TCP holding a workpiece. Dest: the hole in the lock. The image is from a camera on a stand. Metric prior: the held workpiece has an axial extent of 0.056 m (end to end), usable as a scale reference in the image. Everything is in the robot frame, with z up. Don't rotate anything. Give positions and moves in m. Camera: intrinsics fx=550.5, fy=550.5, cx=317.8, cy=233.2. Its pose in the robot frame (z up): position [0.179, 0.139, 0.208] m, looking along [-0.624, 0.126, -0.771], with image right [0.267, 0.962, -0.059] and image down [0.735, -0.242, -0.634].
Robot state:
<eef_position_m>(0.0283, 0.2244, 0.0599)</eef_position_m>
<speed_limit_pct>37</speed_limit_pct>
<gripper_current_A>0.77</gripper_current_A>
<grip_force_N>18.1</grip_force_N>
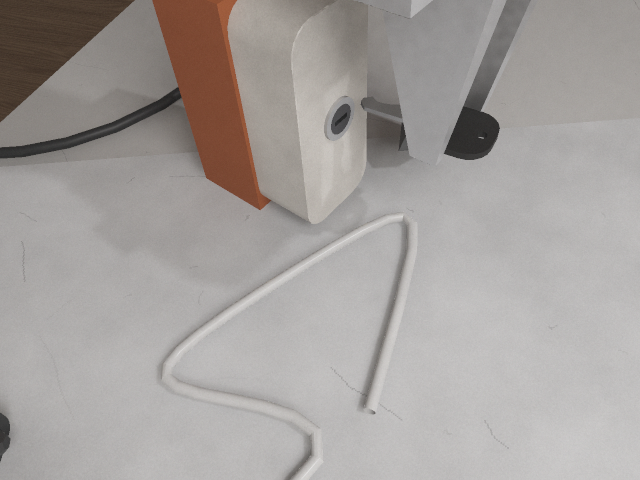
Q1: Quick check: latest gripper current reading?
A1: 0.77 A
